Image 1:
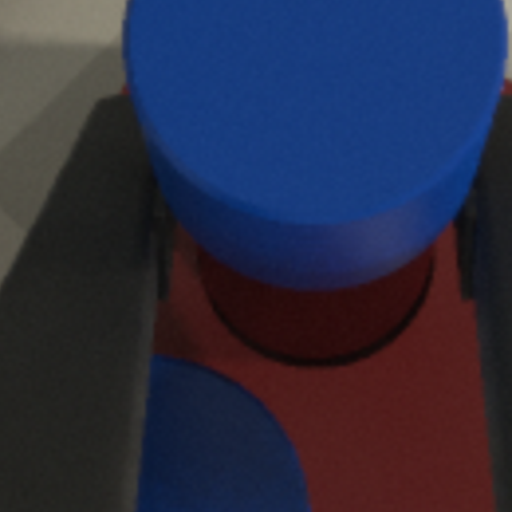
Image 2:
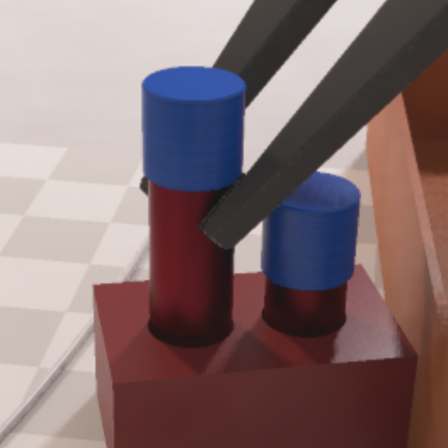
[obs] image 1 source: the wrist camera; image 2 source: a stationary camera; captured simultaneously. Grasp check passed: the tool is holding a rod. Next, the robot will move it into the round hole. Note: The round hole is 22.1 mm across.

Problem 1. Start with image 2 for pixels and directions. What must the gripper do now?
It's lined up and straight, so push it straight in.
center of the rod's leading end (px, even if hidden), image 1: (315, 247)
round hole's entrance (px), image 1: (316, 250)
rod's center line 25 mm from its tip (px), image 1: (315, 182)
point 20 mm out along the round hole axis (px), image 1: (316, 200)
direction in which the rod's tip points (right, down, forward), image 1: [0.00, 0.27, 0.96]
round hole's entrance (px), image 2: (190, 324)
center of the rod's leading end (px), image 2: (191, 320)
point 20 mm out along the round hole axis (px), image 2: (191, 255)
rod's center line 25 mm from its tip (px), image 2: (192, 233)
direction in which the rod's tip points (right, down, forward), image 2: [-0.03, 0.87, 0.49]
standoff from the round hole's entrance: 1.2 mm
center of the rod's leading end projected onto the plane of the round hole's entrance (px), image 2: (191, 324)
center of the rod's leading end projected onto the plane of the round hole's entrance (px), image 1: (315, 249)
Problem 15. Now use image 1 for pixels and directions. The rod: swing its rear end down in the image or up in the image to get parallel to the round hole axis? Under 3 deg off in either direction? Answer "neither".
neither
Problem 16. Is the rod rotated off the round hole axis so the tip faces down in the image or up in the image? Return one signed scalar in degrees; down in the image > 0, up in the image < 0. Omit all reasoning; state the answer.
0.0
